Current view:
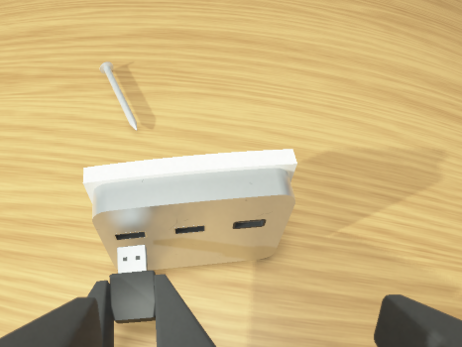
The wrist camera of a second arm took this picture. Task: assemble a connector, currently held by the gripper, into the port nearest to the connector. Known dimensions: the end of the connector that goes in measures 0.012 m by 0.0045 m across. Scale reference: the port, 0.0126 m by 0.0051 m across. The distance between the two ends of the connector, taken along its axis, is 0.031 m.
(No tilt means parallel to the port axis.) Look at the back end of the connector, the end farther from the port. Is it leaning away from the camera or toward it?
Away
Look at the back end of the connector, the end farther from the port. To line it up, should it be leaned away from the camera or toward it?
Toward it
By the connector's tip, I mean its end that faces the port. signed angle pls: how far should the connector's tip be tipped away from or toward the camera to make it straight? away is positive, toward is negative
+3°
